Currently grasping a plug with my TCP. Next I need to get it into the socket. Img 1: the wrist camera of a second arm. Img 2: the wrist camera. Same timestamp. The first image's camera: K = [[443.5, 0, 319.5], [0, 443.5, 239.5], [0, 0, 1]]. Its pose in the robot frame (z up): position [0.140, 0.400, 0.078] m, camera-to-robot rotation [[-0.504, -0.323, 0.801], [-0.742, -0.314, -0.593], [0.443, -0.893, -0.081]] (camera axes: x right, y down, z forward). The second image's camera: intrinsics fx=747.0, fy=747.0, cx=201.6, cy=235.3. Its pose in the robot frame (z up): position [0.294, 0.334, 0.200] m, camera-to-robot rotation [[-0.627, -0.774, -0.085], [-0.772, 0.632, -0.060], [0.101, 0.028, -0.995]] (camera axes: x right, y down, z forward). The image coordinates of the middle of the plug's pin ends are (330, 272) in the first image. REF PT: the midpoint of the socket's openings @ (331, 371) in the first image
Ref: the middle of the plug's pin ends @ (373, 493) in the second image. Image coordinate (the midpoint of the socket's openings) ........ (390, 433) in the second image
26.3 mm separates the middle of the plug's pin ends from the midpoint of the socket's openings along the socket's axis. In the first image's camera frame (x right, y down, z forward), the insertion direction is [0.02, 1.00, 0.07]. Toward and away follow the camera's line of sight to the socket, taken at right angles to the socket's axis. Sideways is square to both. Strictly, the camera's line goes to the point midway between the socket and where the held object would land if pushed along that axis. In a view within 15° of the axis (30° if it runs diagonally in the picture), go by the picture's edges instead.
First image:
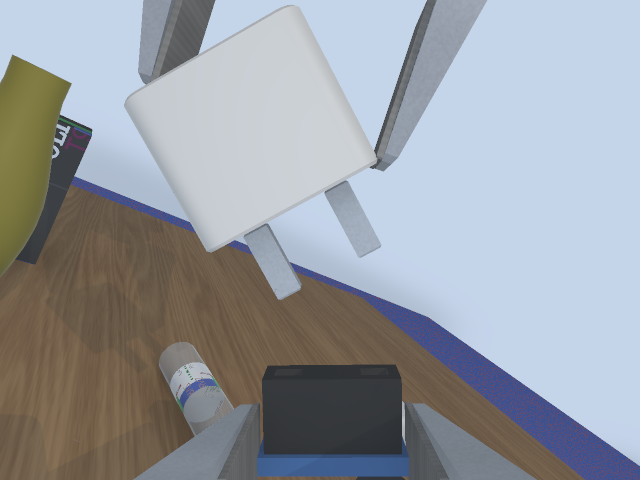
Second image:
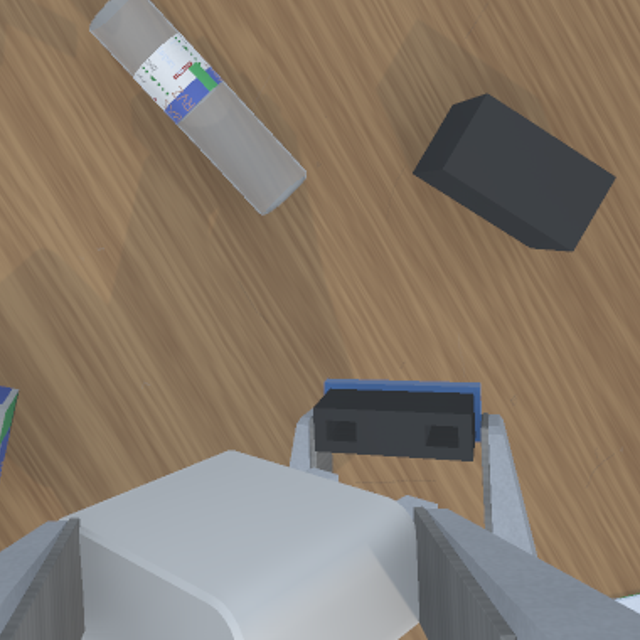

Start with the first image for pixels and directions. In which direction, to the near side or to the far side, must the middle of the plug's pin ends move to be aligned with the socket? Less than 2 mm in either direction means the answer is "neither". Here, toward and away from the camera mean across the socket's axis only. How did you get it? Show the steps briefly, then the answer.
The first image: tip at (330, 272), socket at (331, 371)
The second image: tip at (373, 493), socket at (390, 433)
Let g be the gap along the axis, d the offset away from the first image's camera, and s the offset to the right in the first image
s ≈ 0.1 mm
In the first image it looks 23.3 mm out along the axis: 0.94 g + 0.35 d = 23.3
In the second image it looks 11.5 mm out along the axis: 0.31 g - 0.85 d - 0.41 s = 11.5
Solving: g = 26.3 mm, d = -4.0 mm
Answer: far side
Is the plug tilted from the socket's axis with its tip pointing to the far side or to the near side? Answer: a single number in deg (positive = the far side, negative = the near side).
+3
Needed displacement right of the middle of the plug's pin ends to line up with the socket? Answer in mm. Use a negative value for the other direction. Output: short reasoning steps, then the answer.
Tip at (330, 272), socket at (331, 371)
Gap along the axis ≈ 26.3 mm
Pushed straight in, it lands at (331, 377)
Its miss has a component of 0.3 px right
Scale that way ≈ 3.94 px/mm
Offset = 0.3 / 3.94 = 0.1 mm
Answer: -0.1
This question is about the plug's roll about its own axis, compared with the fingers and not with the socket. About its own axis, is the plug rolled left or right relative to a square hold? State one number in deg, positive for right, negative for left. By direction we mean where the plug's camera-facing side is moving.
+3
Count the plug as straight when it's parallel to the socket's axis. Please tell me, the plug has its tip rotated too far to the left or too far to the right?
Too far to the right.
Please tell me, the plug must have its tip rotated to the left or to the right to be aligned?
To the left.
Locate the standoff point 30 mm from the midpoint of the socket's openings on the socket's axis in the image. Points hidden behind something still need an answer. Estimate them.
(329, 256)
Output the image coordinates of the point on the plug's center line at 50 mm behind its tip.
(229, 87)
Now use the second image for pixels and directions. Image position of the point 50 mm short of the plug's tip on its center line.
(169, 606)
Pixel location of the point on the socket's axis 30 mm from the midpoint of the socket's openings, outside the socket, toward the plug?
(368, 480)
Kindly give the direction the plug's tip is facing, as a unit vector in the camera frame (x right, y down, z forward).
[0.75, -0.11, 0.65]
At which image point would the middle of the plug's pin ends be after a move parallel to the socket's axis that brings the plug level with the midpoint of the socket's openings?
(391, 450)
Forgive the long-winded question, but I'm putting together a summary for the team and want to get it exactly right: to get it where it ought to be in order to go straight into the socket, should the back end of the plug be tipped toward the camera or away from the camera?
Toward
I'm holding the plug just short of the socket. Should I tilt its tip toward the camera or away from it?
Away from the camera.
